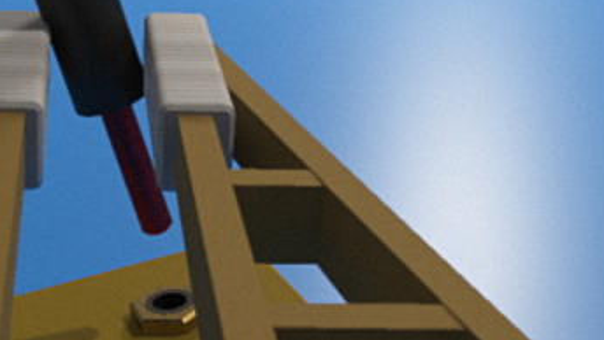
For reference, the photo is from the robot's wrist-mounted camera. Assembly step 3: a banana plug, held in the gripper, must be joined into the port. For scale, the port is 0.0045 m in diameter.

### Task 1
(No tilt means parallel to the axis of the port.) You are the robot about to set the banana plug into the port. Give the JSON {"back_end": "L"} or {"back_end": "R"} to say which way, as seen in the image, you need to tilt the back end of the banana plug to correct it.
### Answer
{"back_end": "R"}

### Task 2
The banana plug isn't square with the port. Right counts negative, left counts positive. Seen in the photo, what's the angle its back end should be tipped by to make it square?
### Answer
-10°

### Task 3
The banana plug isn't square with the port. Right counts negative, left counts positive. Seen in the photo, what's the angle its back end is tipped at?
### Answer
10°
